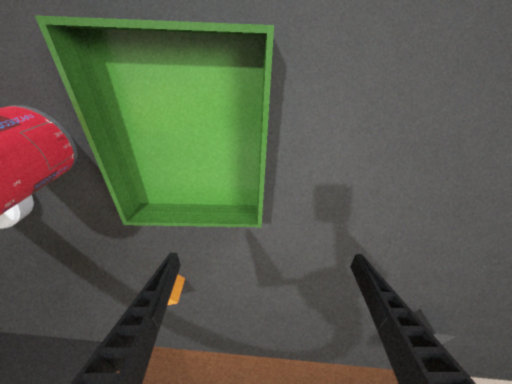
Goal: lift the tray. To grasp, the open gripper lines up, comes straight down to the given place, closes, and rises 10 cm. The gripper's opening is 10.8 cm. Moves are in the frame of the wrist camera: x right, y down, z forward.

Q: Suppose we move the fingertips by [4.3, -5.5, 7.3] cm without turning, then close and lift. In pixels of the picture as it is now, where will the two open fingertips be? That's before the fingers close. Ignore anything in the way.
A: [251, 177] and [363, 179]

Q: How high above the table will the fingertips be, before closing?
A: 1.9 cm

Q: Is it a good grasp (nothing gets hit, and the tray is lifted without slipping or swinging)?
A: Yes.
